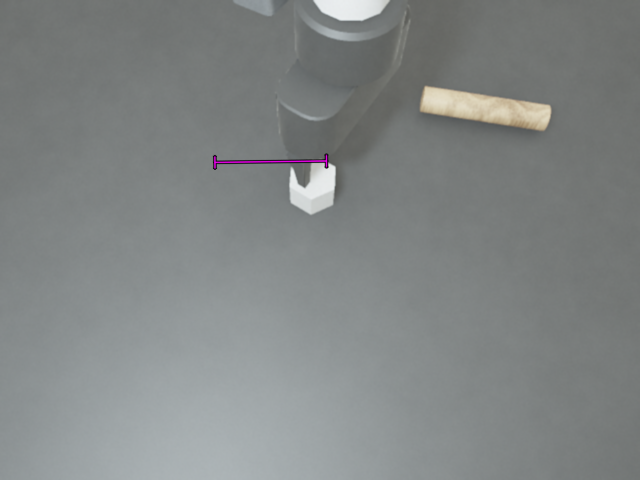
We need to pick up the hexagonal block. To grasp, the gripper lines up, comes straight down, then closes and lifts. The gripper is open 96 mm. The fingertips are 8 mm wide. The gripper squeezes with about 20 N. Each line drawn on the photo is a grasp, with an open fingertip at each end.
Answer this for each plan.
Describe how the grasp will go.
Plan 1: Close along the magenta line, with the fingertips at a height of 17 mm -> A finger catches its edge, and pushes it aside.
